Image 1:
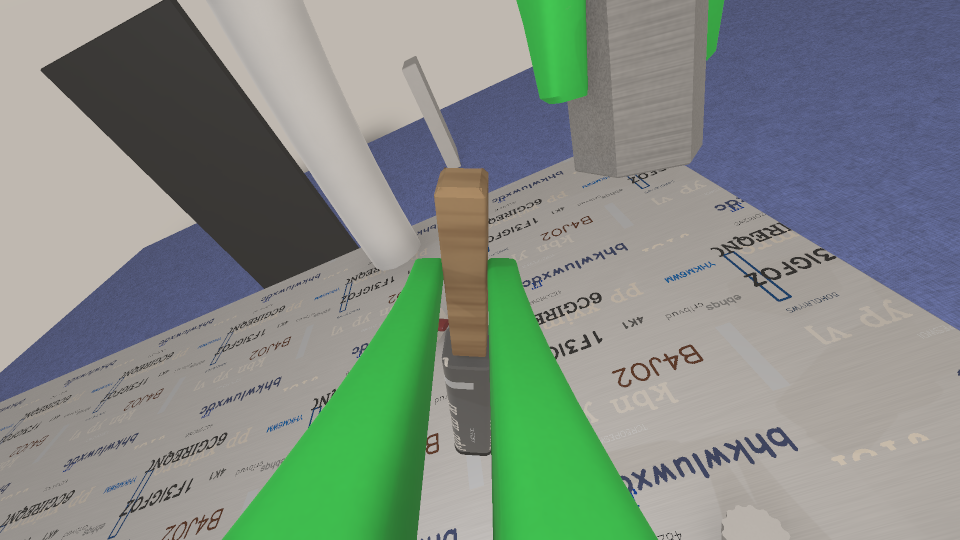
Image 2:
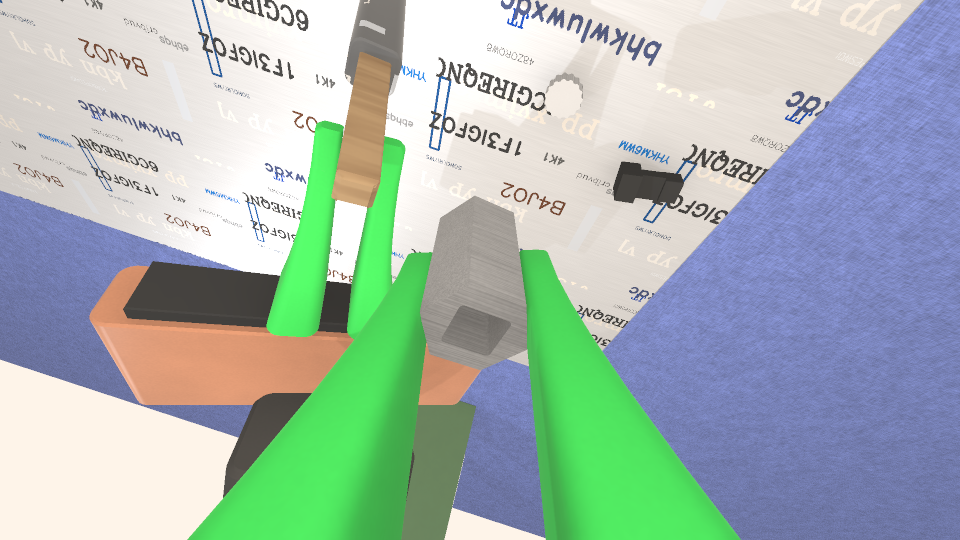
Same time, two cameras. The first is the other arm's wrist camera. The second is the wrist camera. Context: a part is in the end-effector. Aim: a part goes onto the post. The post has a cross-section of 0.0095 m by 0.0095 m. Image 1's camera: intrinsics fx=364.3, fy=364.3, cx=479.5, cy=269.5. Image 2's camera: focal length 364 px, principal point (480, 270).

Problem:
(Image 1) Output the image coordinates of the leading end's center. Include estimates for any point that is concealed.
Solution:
(636, 159)
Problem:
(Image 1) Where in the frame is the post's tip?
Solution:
(462, 177)
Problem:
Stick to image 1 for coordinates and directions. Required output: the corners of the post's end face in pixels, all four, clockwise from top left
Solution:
(443, 166), (484, 167), (481, 189), (437, 188)
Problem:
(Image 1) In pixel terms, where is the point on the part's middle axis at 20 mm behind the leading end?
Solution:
(631, 26)
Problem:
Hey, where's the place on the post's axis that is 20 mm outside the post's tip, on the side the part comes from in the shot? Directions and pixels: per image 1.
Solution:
(455, 56)
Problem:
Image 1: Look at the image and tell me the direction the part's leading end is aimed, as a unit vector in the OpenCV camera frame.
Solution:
[0.23, 0.87, 0.44]
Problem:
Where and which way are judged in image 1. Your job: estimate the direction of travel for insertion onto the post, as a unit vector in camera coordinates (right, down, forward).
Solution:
[0.01, 0.71, 0.70]
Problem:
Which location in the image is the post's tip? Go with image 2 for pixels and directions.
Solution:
(354, 193)
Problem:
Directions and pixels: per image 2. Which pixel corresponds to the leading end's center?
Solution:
(478, 233)
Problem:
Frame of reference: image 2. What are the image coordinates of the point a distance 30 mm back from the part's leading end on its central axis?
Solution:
(476, 312)
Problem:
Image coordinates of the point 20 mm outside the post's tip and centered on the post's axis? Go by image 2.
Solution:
(344, 265)
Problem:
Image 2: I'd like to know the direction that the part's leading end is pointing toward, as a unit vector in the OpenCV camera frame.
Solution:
[0.01, -0.59, 0.81]
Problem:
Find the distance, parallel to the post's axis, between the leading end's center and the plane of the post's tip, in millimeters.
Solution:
4 mm
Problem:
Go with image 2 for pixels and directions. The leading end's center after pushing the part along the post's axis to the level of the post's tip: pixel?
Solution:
(477, 222)
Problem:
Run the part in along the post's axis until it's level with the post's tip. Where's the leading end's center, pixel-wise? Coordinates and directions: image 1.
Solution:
(630, 178)
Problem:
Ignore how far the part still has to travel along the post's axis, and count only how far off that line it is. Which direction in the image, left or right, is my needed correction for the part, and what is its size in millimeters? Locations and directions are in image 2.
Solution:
Left, 30 mm
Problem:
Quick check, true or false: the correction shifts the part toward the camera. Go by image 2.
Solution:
True
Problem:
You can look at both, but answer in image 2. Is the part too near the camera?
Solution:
No
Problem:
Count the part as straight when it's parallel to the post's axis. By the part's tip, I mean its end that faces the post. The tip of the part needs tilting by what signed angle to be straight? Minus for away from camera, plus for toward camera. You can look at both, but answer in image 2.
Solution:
+20°
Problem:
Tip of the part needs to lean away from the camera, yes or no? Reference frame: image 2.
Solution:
No
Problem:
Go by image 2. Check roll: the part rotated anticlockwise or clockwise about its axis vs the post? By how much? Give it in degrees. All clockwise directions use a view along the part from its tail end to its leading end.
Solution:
0 degrees
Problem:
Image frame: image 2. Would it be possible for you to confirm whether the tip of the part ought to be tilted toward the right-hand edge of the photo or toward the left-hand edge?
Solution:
It ought to be tilted toward the left-hand edge.
